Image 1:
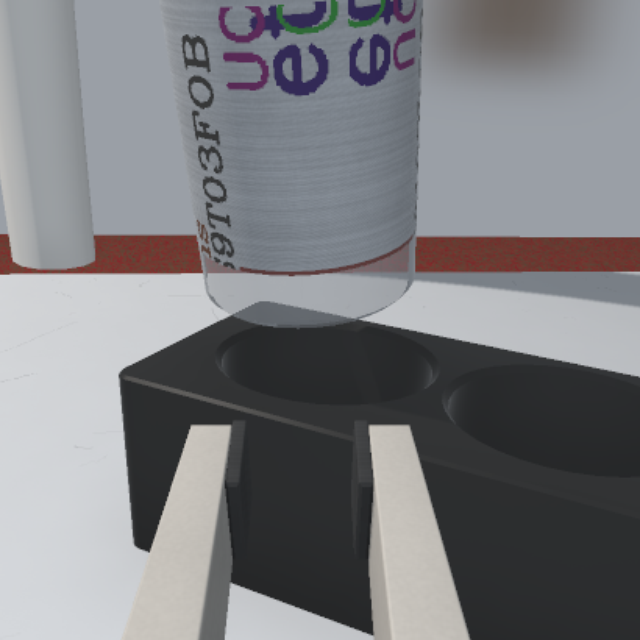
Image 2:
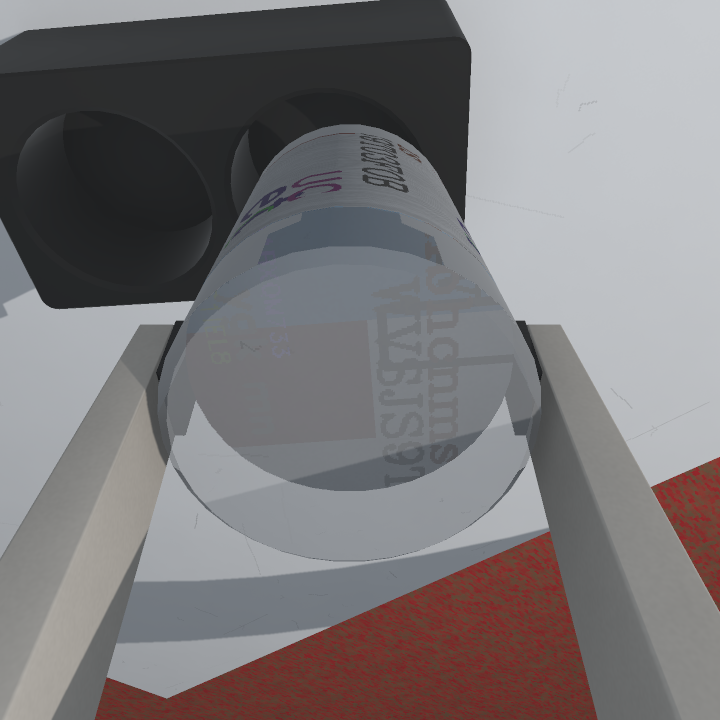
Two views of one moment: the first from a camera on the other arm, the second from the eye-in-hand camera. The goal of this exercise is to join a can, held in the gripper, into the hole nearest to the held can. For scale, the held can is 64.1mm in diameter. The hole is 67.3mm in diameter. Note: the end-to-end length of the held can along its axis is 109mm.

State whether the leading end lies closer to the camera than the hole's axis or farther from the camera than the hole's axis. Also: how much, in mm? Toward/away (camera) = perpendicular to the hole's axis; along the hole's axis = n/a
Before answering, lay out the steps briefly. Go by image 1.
Image 1: leading end at (309, 281), hole at (327, 357)
Image 2: leading end at (350, 228), hole at (327, 195)
Let g be the gap along the axis, d the offset away from image 1's camera, and s the offset to the right in image 1
s ≈ -6.8 mm
In image 1 it looks 22.8 mm out along the axis: 0.93 g + 0.36 d + 0.01 s = 22.8
In image 2 it looks 8.3 mm across the axis (right is positive): 0.59 d - 0.81 s = 8.3
Solving: g = 22.8 mm, d = 4.7 mm
Answer: farther, 4.7 mm

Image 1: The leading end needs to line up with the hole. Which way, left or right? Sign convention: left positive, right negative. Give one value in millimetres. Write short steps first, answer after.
Leading end at (309, 281), hole at (327, 357)
Gap along the axis ≈ 22.7 mm
Pushed straight in, it lands at (306, 350)
Its miss has a component of 21.3 px left
Scale that way ≈ 3.11 px/mm
Offset = 21.3 / 3.11 = 6.8 mm
Answer: -6.8

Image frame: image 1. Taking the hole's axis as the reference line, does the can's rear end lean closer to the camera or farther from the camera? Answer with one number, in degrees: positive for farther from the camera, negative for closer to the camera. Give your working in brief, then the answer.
If it were straight, the can would be seen about 74° from end-on
It's seen about 66° from end-on
Its rear end leans 74 - 66 = 8° closer to the camera, so its leading end points farther from the camera
Answer: -8
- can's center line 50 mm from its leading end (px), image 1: (298, 105)
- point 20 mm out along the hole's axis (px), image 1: (331, 295)
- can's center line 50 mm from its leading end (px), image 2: (350, 291)
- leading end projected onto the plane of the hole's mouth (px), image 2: (351, 197)
